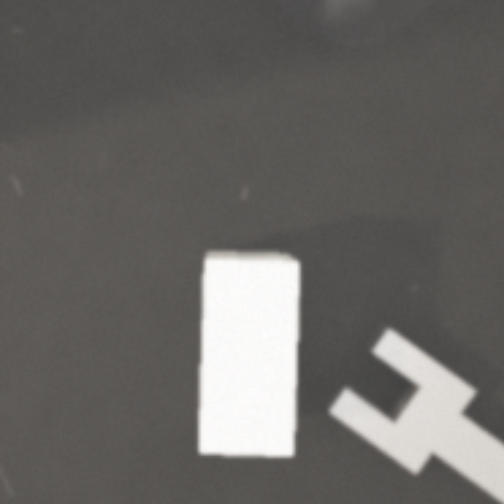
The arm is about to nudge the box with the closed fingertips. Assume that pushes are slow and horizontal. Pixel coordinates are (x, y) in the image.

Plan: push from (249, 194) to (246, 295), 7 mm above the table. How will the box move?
It slides along with almost no turn.

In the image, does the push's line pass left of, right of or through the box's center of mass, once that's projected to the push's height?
Through it

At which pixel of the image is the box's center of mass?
(246, 345)

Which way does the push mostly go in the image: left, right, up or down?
down
